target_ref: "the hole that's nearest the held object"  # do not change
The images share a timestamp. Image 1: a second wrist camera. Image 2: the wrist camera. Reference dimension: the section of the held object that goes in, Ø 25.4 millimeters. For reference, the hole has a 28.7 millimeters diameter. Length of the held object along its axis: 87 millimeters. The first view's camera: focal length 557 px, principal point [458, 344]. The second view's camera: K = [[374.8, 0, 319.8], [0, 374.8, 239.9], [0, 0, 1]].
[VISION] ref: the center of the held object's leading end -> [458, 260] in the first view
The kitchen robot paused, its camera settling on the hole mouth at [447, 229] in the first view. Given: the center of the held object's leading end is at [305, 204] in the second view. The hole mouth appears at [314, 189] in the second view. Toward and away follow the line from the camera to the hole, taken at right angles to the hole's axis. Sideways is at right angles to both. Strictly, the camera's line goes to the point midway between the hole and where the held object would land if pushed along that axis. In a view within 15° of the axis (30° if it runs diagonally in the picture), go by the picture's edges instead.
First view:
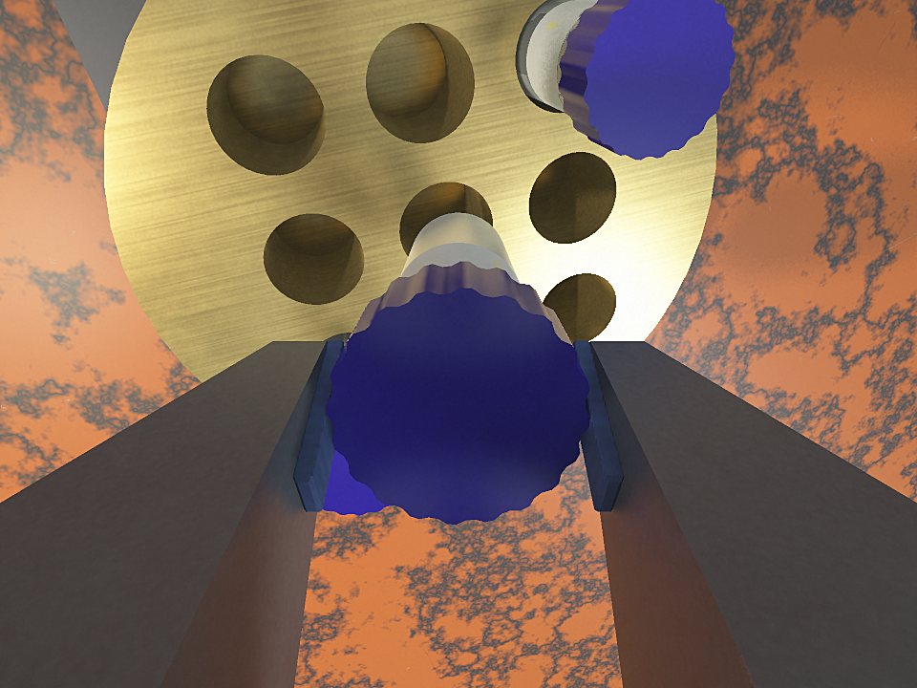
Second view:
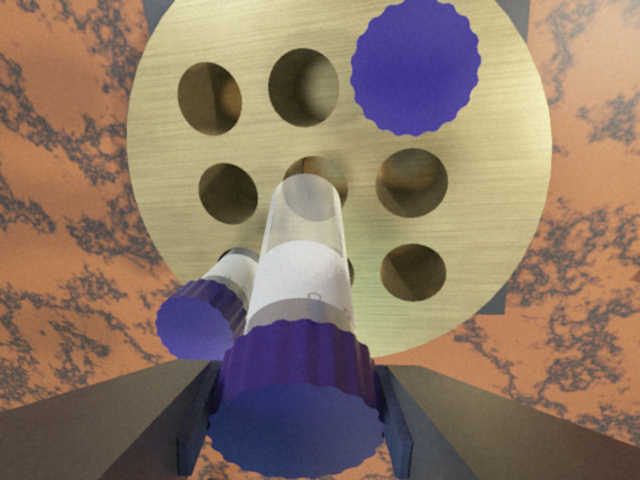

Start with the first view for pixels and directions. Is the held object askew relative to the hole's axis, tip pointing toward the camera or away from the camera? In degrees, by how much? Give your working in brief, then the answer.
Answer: Tip at [458, 260]
50 mm back along its center line: [458, 319]
If it were straight, that would be at [515, 362]
The difference has a component of 59.0 px toward the camera
At about 4.38 px/mm, that's 59.0 / 4.38 = 13.5 mm
Its rear end leans asin(13.5 / 50) = 16° that way, so its tip points away from the camera
Final answer: away, 16°
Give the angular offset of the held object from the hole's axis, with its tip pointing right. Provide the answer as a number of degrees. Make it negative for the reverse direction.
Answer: 6
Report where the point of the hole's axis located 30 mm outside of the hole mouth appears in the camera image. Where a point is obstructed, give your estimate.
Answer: [470, 270]
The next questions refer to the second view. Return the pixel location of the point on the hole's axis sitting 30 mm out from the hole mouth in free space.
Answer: [296, 210]
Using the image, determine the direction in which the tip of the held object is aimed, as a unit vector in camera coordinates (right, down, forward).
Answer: [-0.01, -0.56, 0.83]
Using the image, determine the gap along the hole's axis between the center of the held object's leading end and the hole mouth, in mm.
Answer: 22.6 mm
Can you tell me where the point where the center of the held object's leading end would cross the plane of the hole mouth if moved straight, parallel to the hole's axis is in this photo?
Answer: [317, 189]
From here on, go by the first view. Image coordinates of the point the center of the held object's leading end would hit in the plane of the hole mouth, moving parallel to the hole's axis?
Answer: [442, 231]
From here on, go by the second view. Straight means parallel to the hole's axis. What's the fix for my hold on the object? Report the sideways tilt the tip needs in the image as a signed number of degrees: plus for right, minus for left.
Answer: 12°
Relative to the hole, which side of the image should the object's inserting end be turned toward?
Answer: Right
